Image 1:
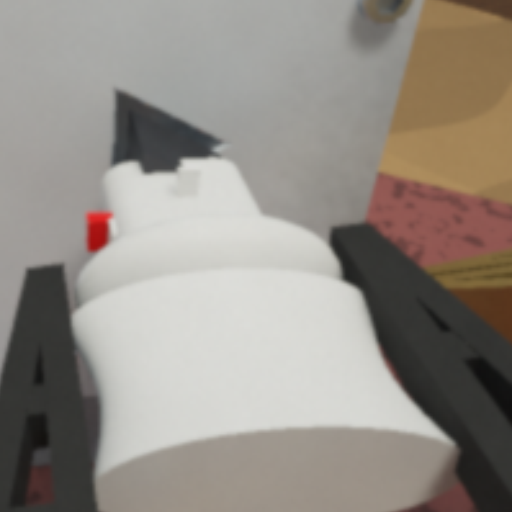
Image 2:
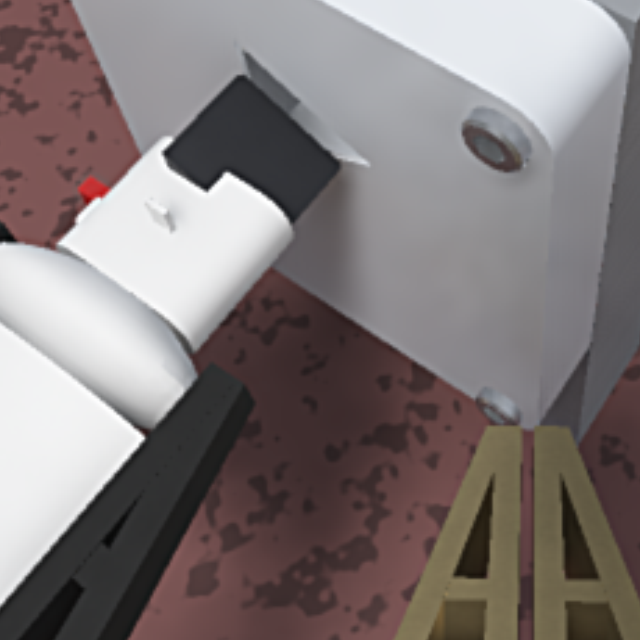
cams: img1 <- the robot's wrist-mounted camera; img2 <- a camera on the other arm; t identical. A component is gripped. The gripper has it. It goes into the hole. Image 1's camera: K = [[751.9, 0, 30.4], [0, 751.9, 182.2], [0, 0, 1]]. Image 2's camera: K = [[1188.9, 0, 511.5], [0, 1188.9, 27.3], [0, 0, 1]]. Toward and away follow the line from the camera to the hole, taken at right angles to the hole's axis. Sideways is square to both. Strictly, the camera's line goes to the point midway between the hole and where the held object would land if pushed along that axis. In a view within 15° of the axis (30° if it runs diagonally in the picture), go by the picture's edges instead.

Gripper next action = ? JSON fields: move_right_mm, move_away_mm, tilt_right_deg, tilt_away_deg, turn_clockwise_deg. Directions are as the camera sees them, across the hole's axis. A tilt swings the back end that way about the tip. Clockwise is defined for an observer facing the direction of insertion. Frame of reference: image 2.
{"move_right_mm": -0.3, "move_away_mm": 0.2, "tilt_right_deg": 0, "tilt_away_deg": 0, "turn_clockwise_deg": 0}
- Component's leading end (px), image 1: [156, 153]
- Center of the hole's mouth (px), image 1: [151, 148]
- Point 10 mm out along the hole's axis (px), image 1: [165, 186]
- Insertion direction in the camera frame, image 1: [-0.05, -0.54, 0.84]
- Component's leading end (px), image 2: [282, 128]
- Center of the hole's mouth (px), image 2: [288, 117]
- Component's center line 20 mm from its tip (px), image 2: [155, 266]
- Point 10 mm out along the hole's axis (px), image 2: [228, 182]
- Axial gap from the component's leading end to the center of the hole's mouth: 1.5 mm
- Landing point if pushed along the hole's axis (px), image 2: [291, 118]
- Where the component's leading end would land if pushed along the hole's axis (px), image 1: [154, 147]
